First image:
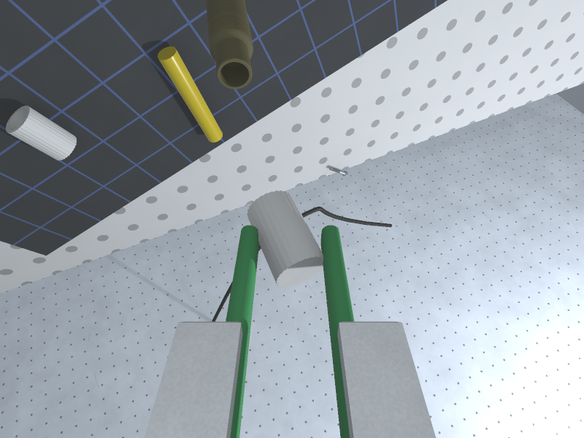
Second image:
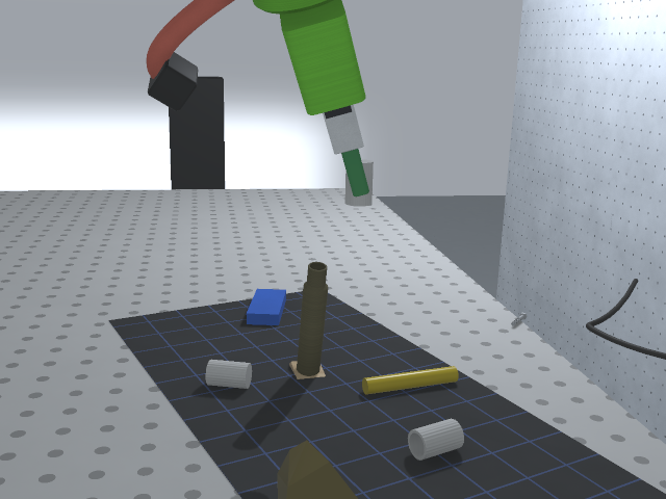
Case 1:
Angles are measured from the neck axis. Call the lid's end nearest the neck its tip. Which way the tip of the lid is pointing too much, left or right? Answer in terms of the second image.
It points too much to the right.
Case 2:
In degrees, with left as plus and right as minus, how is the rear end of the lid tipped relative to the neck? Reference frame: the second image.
+5°
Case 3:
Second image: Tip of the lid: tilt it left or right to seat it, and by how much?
Left by 5°
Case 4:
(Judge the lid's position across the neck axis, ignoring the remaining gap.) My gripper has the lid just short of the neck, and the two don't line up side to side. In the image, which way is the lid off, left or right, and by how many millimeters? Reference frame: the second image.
Right, 25.3 mm
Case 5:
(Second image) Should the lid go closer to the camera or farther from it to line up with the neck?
Closer
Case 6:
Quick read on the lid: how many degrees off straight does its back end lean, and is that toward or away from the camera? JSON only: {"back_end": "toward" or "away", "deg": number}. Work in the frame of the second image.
{"back_end": "away", "deg": 13}
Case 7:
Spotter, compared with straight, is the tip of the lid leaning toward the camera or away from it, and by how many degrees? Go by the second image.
Toward the camera, 13°
